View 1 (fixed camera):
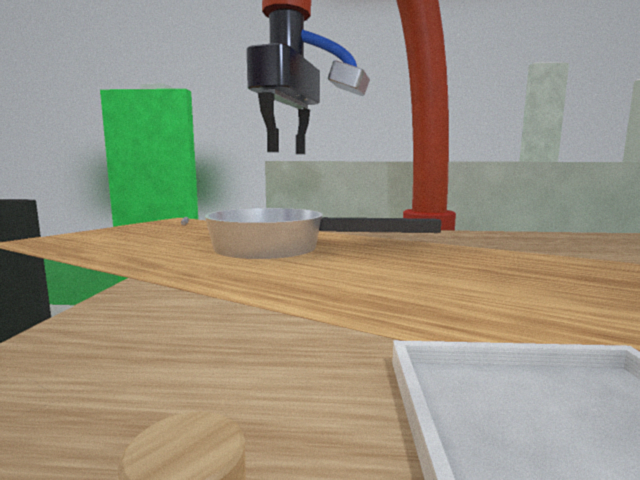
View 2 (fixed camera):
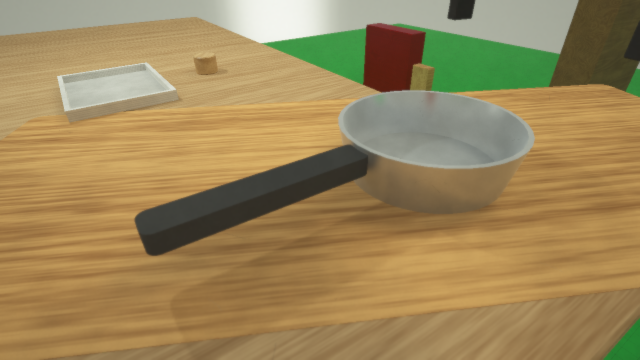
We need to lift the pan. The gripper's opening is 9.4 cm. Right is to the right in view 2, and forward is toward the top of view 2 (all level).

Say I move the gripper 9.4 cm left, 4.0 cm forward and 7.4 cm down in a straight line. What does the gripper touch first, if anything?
Nothing
